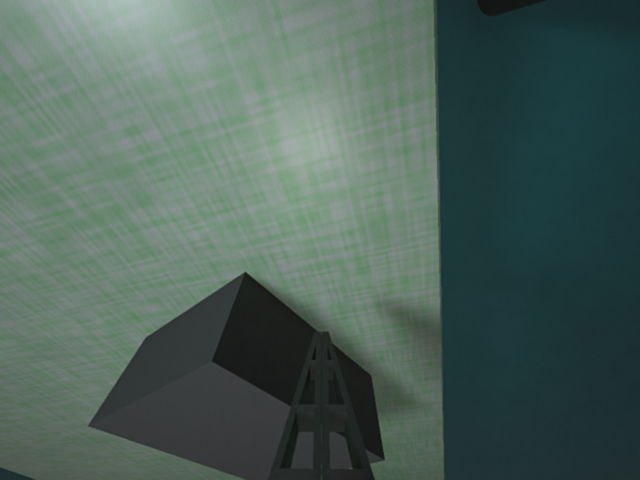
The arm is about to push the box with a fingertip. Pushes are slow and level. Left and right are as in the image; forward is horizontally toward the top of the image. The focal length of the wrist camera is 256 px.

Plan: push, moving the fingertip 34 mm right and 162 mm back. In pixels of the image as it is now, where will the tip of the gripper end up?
(359, 448)

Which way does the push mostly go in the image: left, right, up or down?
down

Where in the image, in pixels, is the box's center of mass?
(258, 395)

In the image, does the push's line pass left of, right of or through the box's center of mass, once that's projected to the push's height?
Right of it

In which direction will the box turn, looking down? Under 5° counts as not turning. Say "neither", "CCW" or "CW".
CW

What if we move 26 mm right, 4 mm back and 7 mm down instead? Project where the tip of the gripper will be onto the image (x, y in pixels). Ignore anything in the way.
(367, 329)

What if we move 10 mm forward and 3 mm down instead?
(321, 318)
